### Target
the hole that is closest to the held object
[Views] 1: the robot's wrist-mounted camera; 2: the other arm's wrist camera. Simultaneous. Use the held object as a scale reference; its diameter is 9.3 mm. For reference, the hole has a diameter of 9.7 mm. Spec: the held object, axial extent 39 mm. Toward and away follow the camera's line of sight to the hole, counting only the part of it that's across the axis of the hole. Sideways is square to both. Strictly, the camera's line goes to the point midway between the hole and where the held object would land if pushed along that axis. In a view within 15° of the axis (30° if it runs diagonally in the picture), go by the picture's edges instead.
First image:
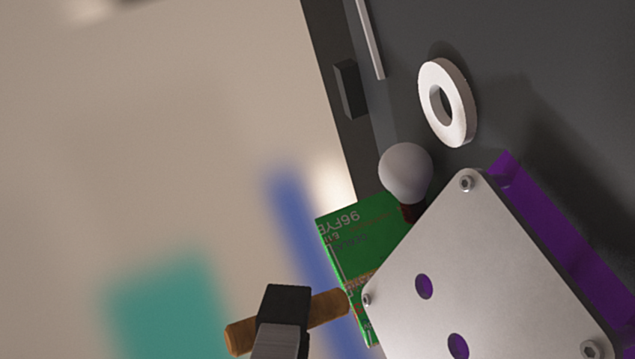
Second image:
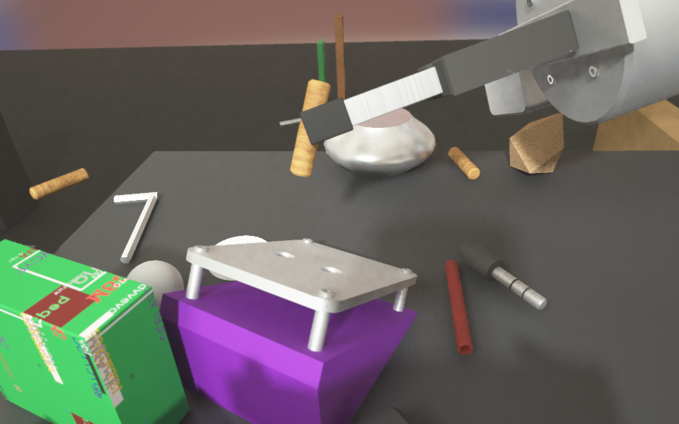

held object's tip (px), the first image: [344, 300]
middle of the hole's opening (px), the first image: [423, 286]
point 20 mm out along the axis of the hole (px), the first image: [380, 296]
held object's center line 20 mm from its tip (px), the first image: [289, 320]
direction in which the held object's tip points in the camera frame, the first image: [0.87, -0.18, 0.45]
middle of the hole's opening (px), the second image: [283, 254]
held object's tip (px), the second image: [300, 174]
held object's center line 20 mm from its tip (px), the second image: [310, 128]
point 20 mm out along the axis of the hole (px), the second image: [293, 209]
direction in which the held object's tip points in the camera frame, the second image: [-0.23, 0.95, 0.23]
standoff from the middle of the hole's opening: 35 mm
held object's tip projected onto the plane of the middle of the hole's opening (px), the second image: [283, 253]
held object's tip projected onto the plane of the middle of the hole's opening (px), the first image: [424, 282]

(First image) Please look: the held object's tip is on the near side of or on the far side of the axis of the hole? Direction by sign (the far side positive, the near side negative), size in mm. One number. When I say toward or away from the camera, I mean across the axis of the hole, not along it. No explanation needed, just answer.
-1

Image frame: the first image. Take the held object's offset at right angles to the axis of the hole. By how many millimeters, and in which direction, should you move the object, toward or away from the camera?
1 mm away from the camera

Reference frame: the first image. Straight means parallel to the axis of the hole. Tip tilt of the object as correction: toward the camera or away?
As correction, the tip should be tilted 4° away from the camera.

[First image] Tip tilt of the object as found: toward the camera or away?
As found, the tip is tilted 4° toward the camera.

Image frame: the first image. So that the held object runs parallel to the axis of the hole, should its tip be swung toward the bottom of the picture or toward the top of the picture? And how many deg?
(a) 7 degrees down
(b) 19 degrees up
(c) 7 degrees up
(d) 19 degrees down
a

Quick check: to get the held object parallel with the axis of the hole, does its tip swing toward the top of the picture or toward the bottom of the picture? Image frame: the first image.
down
